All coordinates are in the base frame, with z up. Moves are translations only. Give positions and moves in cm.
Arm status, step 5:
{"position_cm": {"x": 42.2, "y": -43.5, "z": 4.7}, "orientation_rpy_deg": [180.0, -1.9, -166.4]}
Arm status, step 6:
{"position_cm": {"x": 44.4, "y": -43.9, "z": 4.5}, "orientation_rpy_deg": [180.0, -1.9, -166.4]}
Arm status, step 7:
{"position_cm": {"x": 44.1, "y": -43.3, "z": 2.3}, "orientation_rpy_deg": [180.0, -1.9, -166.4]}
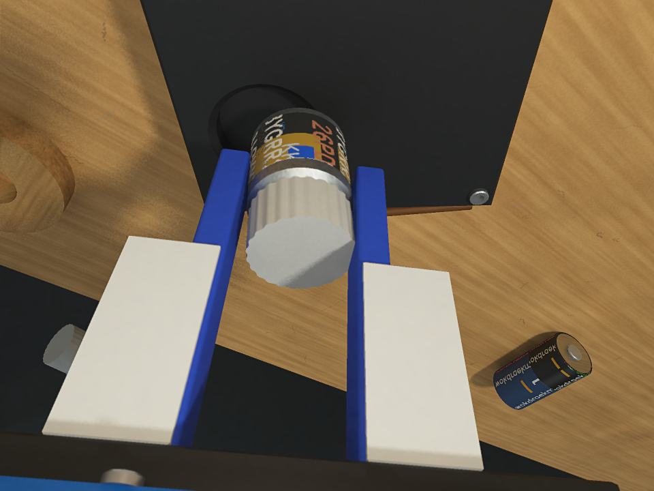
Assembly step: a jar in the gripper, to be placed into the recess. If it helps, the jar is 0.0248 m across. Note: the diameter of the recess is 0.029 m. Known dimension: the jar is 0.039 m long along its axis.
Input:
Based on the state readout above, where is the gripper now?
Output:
{"x": 44.1, "y": -43.3, "z": 2.3}
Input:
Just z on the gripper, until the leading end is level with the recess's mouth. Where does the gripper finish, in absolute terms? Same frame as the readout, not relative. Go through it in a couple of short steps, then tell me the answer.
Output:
Now at {"x": 44.1, "y": -43.3, "z": 2.3}
Move by {"x": 0.0, "y": 0.0, "z": -0.7}
x: 44.1 + 0.0 = 44.1
y: -43.3 + 0.0 = -43.3
z: 2.3 - 0.7 = 1.6
=> {"x": 44.1, "y": -43.3, "z": 1.6}
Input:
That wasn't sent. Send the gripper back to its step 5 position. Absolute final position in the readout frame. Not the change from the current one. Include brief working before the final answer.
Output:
Now at {"x": 44.1, "y": -43.3, "z": 2.3}
Move by {"x": -1.9, "y": -0.2, "z": 2.4}
x: 44.1 - 1.9 = 42.2
y: -43.3 - 0.2 = -43.5
z: 2.3 + 2.4 = 4.7
=> {"x": 42.2, "y": -43.5, "z": 4.7}
